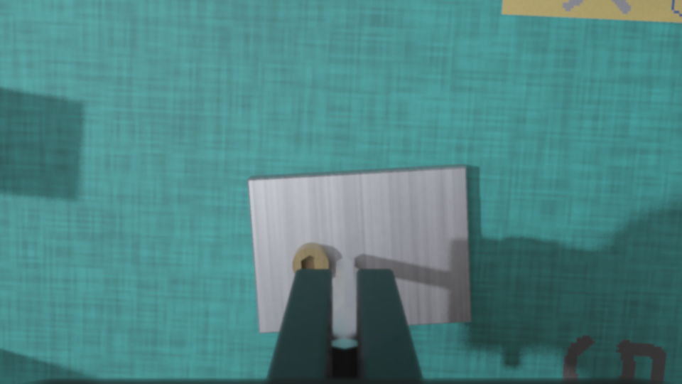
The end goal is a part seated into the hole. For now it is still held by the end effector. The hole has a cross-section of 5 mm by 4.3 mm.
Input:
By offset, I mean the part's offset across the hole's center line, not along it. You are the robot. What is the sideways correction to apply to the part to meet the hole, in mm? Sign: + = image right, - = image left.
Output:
-7.9 mm
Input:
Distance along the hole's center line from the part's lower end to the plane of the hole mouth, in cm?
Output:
Can't tell exactly from nearly end-on: probably 0.00 to 0.40 cm. A look from the side would help.
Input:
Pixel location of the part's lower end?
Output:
(344, 265)
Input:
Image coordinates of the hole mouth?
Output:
(310, 265)
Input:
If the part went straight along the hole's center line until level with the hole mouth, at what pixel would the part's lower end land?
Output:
(344, 264)
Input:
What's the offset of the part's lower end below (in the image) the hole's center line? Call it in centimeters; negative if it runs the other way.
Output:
-0.03
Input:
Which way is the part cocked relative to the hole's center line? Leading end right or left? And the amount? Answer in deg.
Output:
0.0°
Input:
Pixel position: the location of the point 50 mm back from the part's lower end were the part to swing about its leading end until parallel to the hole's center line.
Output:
(344, 340)
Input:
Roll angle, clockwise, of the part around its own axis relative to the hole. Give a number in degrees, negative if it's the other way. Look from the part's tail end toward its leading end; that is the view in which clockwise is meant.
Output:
+3.1
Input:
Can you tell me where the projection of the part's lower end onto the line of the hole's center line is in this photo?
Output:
(310, 266)
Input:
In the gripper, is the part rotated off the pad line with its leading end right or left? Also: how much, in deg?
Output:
0.0°
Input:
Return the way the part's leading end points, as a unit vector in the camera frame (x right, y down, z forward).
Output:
[0.01, -0.13, 0.99]
